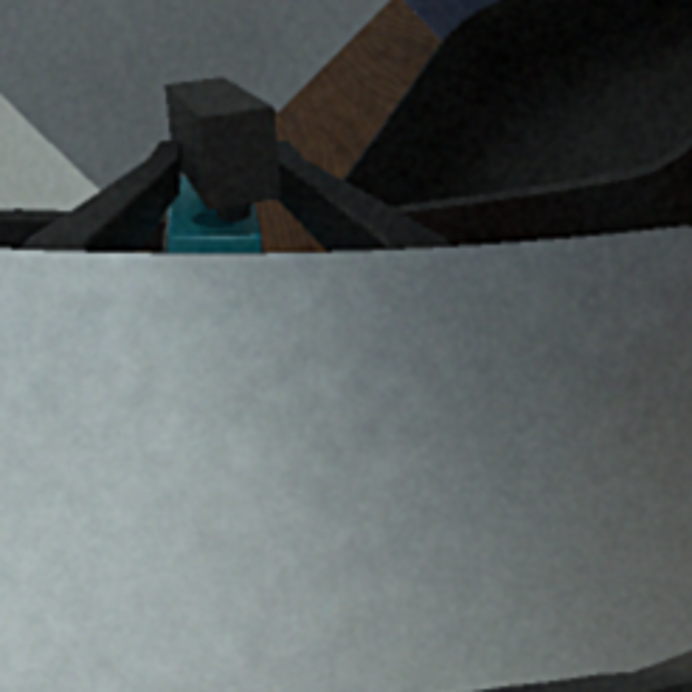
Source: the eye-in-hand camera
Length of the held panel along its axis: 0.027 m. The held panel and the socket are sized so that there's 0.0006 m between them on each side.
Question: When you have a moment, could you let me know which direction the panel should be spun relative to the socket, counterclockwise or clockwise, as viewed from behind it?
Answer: Clockwise
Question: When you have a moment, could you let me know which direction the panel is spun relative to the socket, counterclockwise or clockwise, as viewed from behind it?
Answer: Counterclockwise
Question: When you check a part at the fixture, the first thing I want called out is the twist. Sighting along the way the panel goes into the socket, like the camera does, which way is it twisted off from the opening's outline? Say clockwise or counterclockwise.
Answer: counterclockwise
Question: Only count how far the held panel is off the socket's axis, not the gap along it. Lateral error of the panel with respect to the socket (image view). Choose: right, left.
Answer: Right
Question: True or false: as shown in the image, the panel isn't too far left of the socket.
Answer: True
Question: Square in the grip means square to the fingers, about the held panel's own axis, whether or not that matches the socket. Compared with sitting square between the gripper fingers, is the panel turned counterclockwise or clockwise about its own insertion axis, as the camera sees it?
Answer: Counterclockwise
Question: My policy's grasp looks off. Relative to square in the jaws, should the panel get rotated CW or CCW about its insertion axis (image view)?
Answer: CW
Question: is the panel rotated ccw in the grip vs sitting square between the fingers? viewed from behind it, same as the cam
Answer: yes
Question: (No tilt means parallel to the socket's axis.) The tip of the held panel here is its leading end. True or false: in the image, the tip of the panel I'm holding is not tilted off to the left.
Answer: True
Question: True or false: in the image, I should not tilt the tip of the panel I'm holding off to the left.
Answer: False
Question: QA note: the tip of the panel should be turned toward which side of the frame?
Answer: Left
